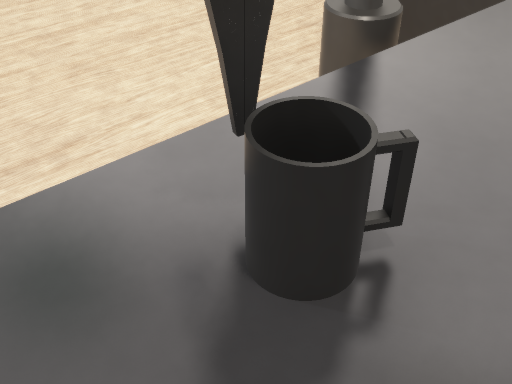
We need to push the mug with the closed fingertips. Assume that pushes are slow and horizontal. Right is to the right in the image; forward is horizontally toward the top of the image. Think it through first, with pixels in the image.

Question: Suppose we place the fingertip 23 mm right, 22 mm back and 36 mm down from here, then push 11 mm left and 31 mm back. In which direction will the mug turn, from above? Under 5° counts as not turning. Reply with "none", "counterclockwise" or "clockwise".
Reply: Center of mass: (315, 205)
Path: (276, 195) to (260, 224)
Looking along the push, its line passes 36 mm right of the center of mass.
Pushing on the right turns it counterclockwise.
Answer: counterclockwise
